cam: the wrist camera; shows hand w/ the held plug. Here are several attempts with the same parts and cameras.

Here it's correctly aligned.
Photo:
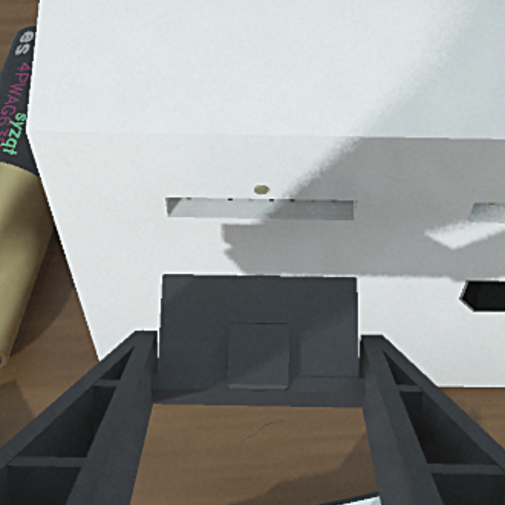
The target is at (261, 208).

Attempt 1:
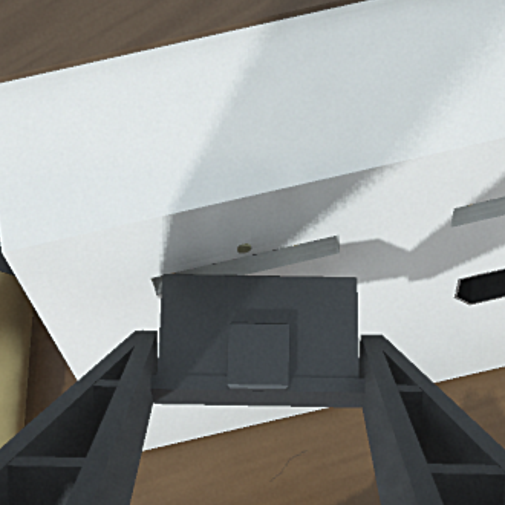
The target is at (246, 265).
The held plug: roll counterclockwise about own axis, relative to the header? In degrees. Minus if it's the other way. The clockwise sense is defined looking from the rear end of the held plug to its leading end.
-4
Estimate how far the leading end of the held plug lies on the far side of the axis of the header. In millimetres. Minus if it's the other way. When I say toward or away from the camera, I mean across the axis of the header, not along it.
-2
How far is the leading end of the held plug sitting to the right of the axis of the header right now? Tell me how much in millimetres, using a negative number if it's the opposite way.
1
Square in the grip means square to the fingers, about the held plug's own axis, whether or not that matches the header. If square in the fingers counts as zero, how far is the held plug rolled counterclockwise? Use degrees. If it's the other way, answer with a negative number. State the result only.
0
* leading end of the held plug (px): (259, 283)
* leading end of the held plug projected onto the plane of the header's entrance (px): (253, 258)
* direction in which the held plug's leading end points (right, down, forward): [0.02, -0.93, 0.37]

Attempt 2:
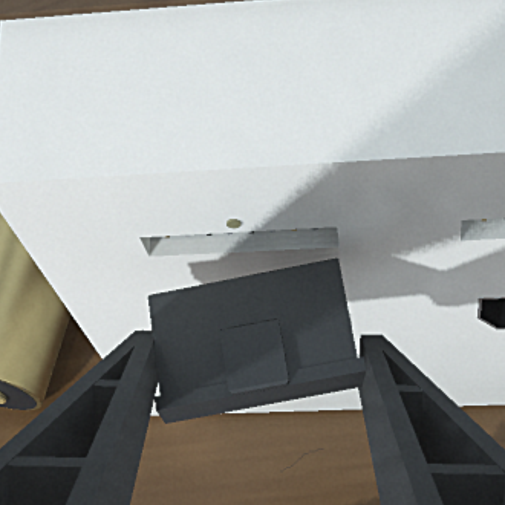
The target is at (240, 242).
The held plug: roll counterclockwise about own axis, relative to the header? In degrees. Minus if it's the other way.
0
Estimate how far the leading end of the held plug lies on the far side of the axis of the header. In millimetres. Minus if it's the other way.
4
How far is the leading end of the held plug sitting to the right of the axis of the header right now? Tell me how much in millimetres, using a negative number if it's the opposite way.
1
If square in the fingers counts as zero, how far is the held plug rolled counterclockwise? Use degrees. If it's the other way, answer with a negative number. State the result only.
8
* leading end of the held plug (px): (245, 283)
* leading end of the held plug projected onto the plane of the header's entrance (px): (245, 254)
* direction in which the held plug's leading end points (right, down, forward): [-0.15, -0.92, 0.36]

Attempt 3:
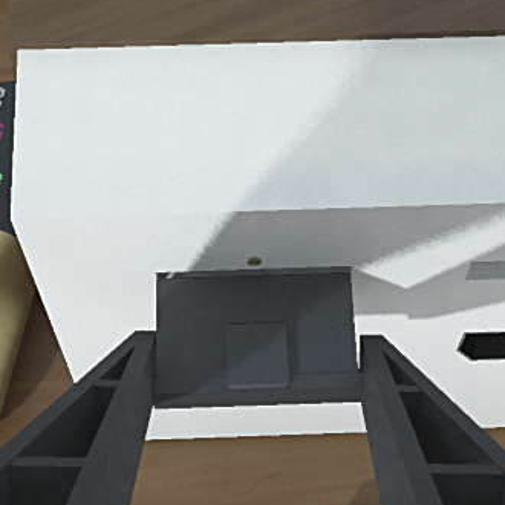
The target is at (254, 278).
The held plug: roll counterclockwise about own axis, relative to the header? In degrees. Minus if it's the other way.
0
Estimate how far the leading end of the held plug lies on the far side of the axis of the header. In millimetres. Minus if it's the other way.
0
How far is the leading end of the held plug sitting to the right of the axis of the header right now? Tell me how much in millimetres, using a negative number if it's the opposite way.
0
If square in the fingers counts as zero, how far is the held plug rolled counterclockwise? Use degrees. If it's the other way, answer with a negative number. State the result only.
0
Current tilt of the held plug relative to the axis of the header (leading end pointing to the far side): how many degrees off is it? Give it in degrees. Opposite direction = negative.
0
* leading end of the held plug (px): (253, 283)
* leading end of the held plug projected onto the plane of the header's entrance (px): (253, 278)
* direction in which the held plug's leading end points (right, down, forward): [-0.04, -0.93, 0.37]

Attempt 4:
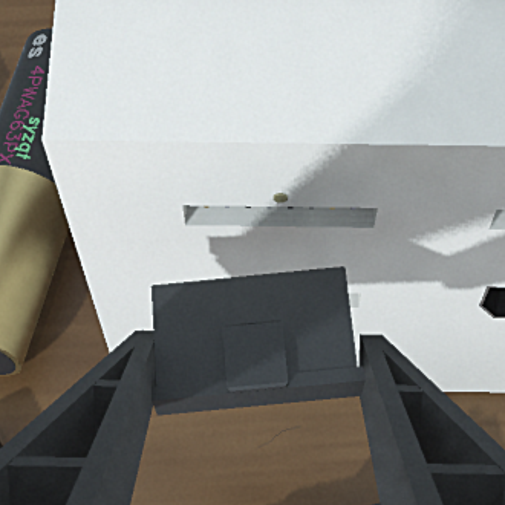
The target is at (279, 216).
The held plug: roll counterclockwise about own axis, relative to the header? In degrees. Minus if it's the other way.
3
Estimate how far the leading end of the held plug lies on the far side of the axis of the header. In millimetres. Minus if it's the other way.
2
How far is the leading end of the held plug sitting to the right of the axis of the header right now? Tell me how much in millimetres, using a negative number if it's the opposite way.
-4
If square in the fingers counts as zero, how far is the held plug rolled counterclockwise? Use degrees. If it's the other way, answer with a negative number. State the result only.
3
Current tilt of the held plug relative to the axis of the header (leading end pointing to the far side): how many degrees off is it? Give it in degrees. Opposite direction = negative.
0
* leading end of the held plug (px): (249, 283)
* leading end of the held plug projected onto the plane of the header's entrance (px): (250, 221)
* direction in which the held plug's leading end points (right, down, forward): [-0.08, -0.93, 0.37]

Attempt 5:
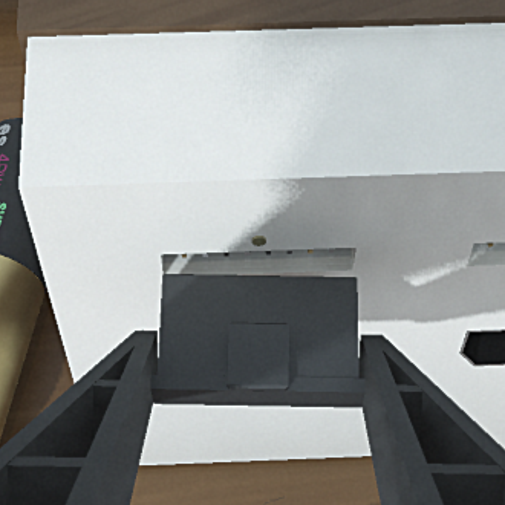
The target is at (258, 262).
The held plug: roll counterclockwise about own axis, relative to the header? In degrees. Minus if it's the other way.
0
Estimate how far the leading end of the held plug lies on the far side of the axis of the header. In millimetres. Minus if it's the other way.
0
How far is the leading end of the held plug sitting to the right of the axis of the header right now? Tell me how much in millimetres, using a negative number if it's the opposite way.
0
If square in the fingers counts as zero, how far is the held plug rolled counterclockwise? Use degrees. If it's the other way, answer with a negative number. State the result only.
0
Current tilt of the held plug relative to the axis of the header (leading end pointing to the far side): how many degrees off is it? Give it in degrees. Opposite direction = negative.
-6
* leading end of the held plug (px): (259, 283)
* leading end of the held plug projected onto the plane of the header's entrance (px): (258, 263)
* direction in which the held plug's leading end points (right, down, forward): [0.02, -0.93, 0.37]

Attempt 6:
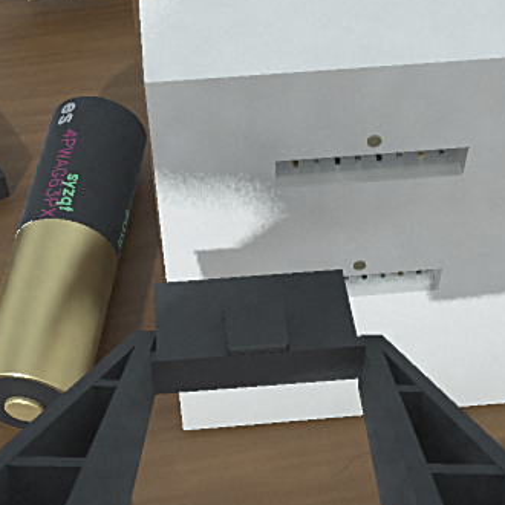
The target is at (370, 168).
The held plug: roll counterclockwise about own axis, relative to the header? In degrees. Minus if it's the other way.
0
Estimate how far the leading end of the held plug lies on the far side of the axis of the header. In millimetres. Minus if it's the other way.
9
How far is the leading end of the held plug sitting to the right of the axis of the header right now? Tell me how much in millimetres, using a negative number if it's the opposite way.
-20
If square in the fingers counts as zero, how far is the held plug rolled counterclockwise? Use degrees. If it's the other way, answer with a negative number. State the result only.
2
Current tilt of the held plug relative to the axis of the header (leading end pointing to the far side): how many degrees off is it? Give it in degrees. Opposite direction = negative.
15
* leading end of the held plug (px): (248, 289)
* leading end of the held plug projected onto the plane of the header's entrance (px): (242, 231)
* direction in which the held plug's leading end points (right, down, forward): [-0.09, -0.67, 0.73]

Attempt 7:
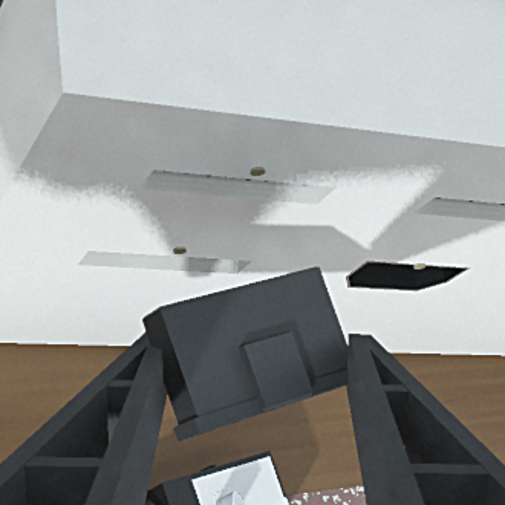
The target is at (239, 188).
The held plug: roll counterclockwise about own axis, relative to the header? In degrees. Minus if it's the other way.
-4
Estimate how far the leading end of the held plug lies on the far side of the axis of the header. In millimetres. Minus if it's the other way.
5
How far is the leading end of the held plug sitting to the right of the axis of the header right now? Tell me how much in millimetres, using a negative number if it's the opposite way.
-3
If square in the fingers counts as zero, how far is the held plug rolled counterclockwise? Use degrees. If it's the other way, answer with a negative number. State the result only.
-32
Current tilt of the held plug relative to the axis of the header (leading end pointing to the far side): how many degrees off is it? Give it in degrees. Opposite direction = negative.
-12
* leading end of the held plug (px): (232, 290)
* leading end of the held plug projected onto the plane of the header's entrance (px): (222, 204)
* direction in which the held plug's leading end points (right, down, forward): [-0.33, -0.94, 0.06]
